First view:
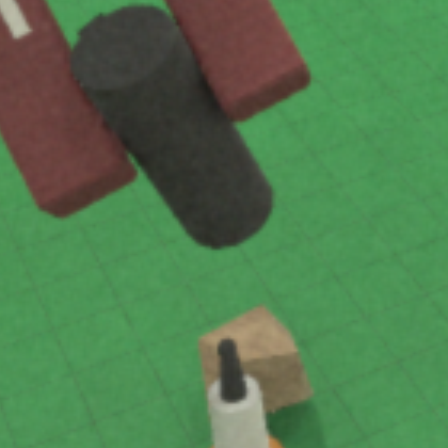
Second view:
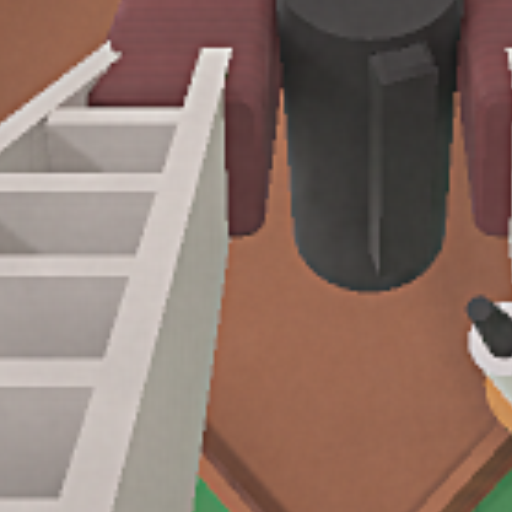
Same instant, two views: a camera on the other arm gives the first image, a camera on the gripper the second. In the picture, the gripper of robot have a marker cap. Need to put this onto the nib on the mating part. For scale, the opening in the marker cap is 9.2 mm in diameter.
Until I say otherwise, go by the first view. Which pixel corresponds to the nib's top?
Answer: [226, 344]

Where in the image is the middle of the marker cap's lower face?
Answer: [229, 209]

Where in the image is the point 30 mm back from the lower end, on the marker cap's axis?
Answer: [133, 62]

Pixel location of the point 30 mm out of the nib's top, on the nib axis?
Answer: [202, 173]

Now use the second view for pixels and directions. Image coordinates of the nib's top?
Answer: [479, 308]

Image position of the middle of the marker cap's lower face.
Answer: [369, 226]

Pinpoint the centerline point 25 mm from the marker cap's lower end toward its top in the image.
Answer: [369, 37]

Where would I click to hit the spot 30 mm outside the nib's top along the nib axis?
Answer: [376, 190]

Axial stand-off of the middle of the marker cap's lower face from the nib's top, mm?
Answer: 23 mm

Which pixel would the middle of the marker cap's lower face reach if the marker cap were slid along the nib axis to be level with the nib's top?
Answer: [449, 312]

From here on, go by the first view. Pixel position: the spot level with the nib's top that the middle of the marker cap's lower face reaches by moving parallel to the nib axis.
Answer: [246, 338]

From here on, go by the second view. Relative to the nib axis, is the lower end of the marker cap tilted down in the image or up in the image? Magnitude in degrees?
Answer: Down, 9.9°

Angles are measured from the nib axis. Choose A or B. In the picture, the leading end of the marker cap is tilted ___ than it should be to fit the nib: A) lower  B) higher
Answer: A

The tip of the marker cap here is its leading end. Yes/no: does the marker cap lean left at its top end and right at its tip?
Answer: no

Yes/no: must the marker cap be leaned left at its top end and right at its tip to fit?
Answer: yes

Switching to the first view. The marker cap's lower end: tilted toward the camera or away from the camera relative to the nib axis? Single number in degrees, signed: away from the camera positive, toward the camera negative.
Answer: 13.5

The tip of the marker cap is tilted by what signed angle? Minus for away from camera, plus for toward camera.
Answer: -13.5°
